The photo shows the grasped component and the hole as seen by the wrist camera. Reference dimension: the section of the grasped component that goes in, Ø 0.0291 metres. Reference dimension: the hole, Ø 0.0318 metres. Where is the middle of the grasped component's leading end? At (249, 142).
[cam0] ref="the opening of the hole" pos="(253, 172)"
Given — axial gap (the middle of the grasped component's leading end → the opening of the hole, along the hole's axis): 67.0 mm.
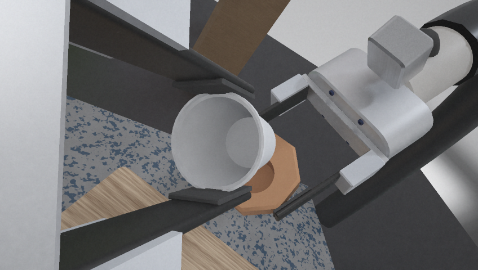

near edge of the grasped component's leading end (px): (258, 167)
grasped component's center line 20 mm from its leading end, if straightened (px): (245, 125)
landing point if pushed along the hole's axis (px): (257, 178)
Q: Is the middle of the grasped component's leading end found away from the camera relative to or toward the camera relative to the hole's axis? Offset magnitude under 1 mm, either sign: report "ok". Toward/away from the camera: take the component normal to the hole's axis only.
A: toward
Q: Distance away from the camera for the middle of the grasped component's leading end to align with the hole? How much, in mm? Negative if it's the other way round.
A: 5.1
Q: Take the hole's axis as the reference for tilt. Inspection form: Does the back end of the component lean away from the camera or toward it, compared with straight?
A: The back end leans 19° toward the camera.
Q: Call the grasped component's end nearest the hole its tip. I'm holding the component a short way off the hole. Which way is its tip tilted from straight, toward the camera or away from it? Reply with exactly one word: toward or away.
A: away
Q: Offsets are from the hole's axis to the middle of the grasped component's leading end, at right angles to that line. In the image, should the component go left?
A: Yes
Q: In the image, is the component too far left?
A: No
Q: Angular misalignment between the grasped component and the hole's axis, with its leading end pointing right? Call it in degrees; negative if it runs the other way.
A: 20
